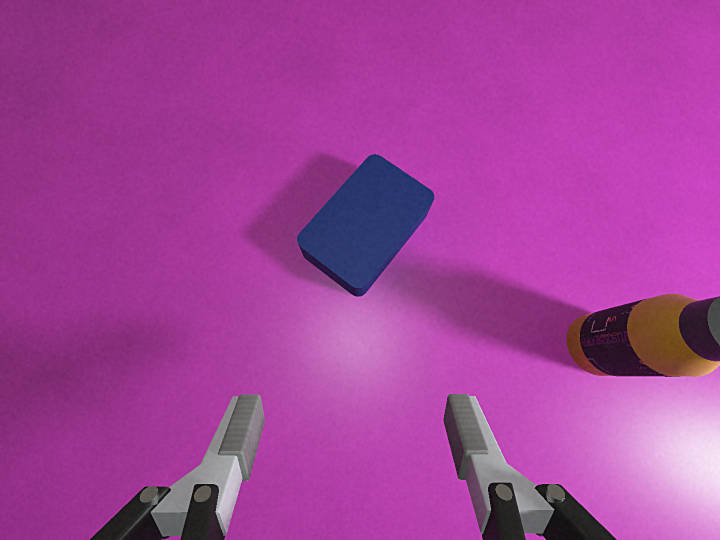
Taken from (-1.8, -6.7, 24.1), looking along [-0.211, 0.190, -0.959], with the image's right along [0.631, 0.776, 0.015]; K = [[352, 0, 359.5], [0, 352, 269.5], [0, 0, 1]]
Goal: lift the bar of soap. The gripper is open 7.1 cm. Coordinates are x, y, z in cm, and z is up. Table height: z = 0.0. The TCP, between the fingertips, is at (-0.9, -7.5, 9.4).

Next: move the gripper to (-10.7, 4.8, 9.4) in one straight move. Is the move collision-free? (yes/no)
yes
